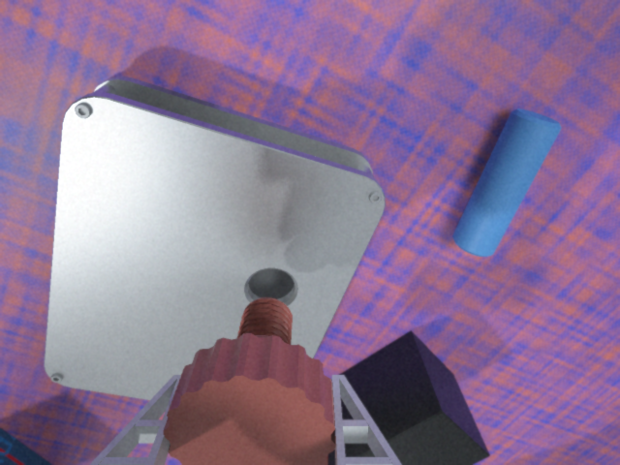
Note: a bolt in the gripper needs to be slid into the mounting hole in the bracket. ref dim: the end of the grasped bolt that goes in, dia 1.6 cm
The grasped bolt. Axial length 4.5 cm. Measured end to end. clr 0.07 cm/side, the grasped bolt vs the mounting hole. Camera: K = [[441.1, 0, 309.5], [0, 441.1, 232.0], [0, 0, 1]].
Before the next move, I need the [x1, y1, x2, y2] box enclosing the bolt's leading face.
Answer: [244, 298, 290, 335]
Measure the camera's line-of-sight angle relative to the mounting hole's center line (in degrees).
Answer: 38°
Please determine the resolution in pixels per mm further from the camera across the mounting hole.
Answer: 2.2
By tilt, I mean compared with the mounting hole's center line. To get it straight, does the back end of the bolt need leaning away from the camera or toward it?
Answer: Away from the camera
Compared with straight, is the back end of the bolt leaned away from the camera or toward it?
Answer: Toward the camera
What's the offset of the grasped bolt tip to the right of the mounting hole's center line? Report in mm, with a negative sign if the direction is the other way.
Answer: -1.2
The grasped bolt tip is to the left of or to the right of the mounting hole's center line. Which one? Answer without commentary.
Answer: left
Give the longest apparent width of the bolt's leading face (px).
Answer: 46 px
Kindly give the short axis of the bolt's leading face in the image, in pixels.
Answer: 37 px
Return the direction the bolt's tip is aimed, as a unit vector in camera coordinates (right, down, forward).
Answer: [0.00, -0.44, 0.90]
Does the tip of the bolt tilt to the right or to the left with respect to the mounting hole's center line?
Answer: right
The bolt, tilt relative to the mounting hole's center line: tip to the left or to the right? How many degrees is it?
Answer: right, 4°
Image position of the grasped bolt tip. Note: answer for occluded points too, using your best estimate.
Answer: [267, 317]
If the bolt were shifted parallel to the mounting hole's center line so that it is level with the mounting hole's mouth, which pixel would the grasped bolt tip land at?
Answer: [268, 274]
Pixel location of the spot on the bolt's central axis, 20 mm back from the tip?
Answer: [261, 361]
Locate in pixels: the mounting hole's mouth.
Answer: [271, 289]
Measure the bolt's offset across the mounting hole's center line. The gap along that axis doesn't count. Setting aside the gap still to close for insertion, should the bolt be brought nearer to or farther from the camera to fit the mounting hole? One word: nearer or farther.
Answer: farther
